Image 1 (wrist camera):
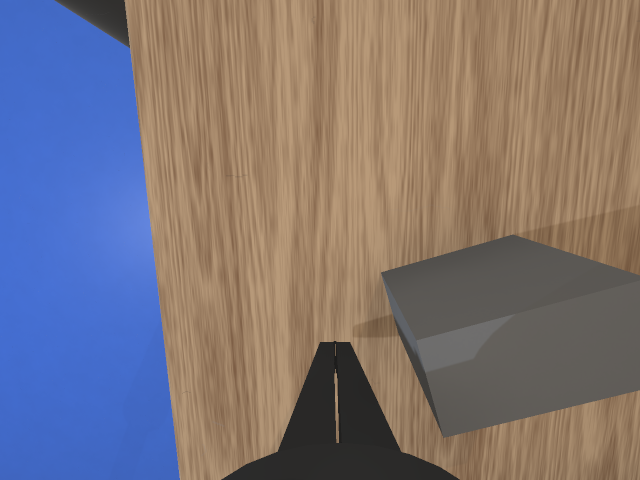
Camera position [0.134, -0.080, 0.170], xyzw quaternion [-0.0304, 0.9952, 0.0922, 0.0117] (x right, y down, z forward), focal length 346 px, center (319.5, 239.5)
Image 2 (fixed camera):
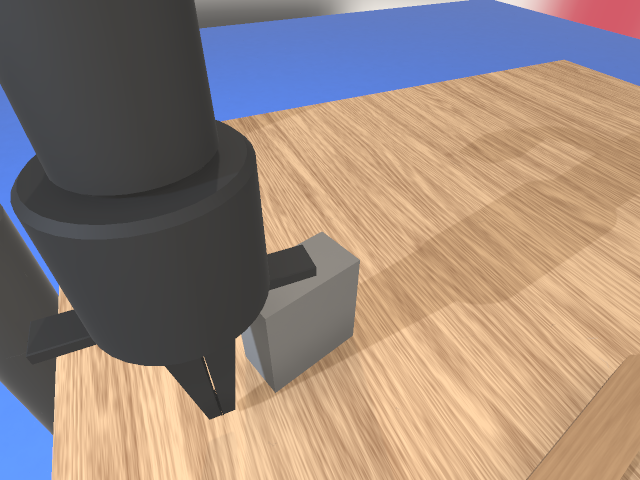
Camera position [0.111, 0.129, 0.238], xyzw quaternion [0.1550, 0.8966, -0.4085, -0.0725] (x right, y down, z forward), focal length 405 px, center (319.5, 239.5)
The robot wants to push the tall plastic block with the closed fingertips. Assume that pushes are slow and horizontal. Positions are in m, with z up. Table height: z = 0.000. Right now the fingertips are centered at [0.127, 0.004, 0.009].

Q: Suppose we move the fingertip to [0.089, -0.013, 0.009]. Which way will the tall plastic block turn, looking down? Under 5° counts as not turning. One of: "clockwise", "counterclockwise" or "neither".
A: neither

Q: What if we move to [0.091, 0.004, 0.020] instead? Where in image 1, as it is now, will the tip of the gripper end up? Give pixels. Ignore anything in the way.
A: [411, 363]

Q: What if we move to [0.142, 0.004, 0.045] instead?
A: [296, 386]

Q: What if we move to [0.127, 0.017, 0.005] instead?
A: [333, 363]
